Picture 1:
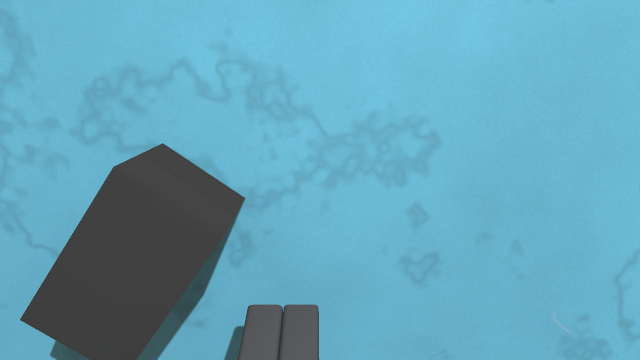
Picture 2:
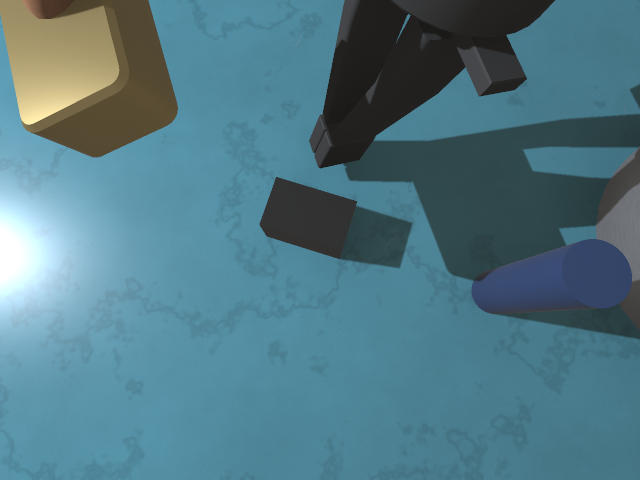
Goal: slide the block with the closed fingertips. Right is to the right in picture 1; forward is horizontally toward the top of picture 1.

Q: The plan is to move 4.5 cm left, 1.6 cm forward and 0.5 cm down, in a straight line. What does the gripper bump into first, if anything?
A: The block
